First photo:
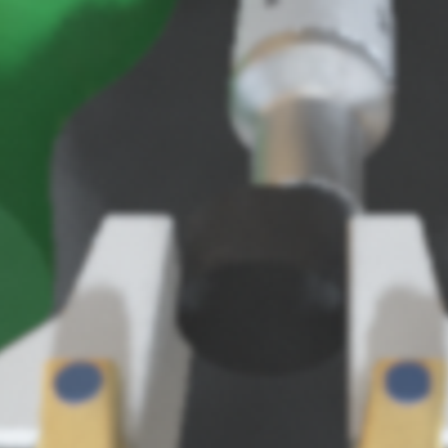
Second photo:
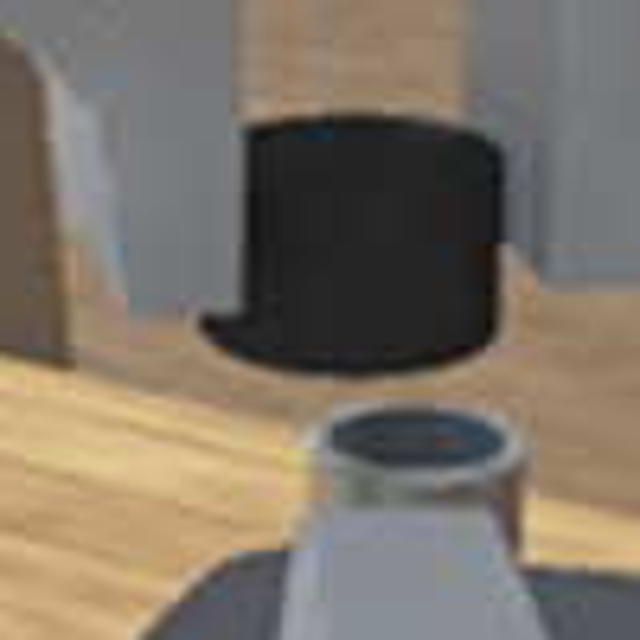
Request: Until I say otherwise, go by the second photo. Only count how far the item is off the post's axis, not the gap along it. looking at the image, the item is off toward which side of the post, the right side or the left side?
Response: the left side

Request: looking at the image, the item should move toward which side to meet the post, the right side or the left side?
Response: the right side

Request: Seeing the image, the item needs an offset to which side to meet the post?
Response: The right

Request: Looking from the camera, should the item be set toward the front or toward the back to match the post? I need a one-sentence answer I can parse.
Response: It should be set toward the front.

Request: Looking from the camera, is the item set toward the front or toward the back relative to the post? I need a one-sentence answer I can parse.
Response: It is set toward the back.
